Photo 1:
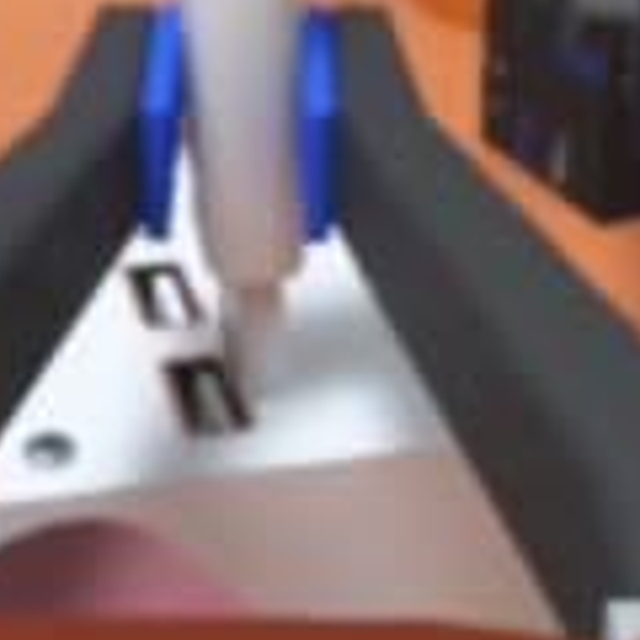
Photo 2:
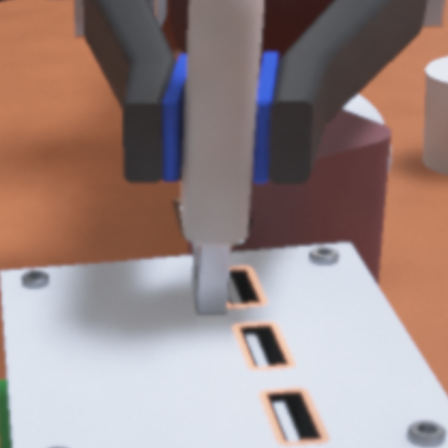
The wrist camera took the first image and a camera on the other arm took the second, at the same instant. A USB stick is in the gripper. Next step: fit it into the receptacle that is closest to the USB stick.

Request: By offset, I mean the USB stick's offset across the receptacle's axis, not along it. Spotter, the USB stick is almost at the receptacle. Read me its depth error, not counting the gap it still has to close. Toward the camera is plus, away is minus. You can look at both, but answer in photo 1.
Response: -4.6 mm

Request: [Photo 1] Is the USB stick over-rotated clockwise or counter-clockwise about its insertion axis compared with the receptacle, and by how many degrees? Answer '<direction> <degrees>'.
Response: clockwise 5

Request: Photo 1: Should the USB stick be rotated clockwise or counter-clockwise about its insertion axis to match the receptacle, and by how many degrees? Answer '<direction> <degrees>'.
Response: counter-clockwise 5

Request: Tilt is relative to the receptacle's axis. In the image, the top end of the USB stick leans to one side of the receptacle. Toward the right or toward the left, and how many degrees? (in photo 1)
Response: Toward the left, 2°

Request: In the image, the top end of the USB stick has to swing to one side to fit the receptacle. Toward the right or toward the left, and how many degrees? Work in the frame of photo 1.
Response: Toward the right, 2°

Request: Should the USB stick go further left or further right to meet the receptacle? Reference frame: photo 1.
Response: left

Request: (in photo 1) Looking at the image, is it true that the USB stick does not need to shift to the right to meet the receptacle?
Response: Yes

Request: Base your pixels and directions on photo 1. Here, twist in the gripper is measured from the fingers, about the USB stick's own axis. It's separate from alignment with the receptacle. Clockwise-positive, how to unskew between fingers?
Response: +9°
